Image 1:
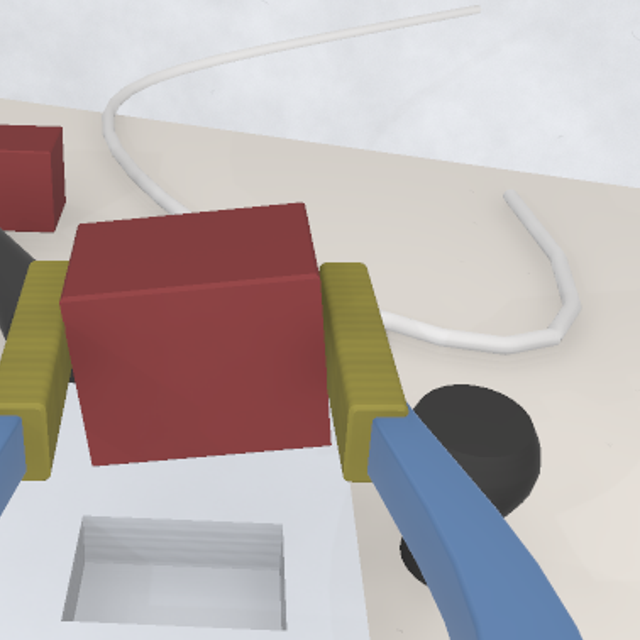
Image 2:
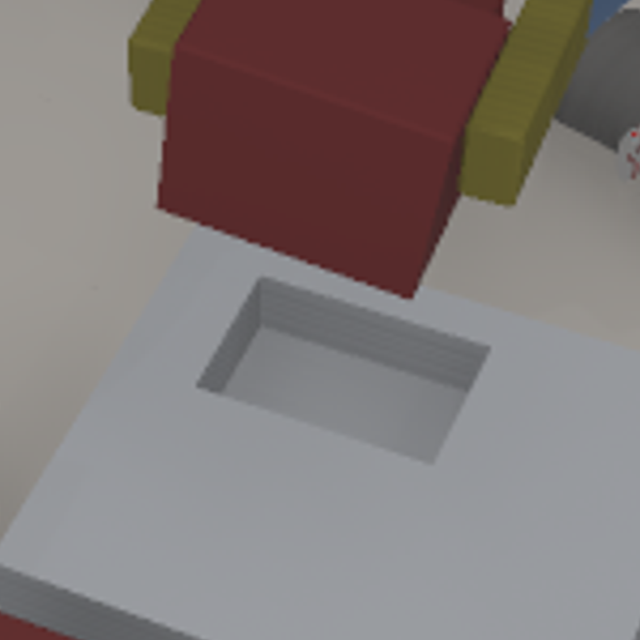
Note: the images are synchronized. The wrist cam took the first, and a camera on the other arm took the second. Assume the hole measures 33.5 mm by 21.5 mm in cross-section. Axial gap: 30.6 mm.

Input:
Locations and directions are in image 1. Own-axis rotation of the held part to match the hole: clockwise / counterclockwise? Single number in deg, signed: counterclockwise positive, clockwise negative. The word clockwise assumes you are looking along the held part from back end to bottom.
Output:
-2

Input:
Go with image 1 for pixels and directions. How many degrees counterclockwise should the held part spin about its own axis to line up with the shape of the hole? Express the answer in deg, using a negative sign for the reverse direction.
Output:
-2

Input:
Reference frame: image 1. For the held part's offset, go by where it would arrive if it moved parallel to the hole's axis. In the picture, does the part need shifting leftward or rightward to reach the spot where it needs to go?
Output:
It needs shifting leftward.
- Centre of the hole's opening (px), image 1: (178, 569)
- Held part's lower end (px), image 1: (211, 410)
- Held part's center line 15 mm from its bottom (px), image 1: (199, 324)
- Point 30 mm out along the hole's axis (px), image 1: (179, 417)
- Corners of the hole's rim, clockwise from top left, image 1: (82, 515), (282, 523), (286, 631), (61, 620)
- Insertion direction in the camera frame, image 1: [-0.02, 0.90, 0.43]
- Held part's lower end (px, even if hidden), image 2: (312, 198)
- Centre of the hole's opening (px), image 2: (343, 366)
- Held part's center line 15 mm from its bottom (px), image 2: (329, 110)
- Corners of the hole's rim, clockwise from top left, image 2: (260, 275), (491, 347), (432, 465), (194, 386)
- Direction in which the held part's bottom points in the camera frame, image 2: [-0.04, 0.52, 0.85]
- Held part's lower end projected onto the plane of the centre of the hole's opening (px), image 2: (308, 362)
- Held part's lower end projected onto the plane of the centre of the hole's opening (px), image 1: (207, 565)
